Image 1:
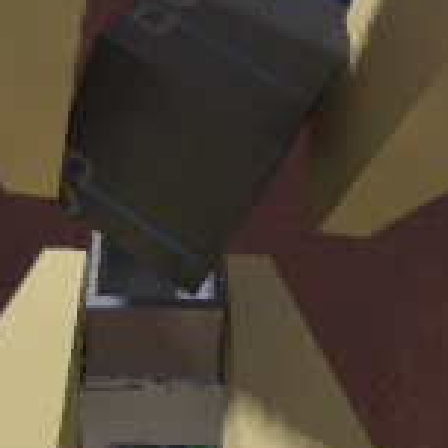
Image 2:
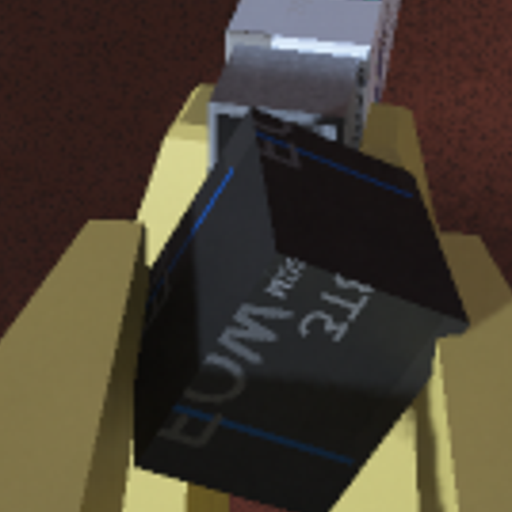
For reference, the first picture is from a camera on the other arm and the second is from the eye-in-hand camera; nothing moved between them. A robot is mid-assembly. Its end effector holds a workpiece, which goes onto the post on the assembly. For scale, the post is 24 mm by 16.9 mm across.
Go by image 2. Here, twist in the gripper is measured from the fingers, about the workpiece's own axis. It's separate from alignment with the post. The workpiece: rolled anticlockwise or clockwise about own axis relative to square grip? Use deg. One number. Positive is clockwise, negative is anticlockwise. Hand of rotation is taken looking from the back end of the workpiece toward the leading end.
27.4
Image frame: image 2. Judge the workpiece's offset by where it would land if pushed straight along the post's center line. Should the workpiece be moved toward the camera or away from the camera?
away from the camera
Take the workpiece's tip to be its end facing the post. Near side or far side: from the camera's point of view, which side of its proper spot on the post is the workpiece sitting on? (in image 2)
Near side
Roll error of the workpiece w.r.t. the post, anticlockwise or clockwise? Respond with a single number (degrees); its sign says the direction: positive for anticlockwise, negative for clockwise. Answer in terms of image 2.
-27.5
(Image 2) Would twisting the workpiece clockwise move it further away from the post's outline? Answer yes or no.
Yes
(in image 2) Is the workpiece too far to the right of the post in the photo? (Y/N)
Y
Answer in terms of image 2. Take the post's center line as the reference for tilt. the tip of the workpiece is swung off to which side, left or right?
left
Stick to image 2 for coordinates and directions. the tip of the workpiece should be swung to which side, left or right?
right
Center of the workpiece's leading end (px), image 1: [171, 175]
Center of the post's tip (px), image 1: [157, 230]
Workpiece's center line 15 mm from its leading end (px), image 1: [211, 94]
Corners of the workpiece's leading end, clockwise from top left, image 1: [154, 76], [284, 159], [193, 299], [39, 194]
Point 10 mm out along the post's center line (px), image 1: [158, 179]
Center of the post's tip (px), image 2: [273, 191]
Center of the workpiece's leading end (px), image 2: [272, 232]
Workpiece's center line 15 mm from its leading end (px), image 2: [287, 319]
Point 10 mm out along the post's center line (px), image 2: [258, 239]
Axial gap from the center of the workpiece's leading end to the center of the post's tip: 9.8 mm
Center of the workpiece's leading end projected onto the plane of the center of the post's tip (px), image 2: [286, 186]
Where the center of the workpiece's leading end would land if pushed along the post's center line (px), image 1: [169, 225]
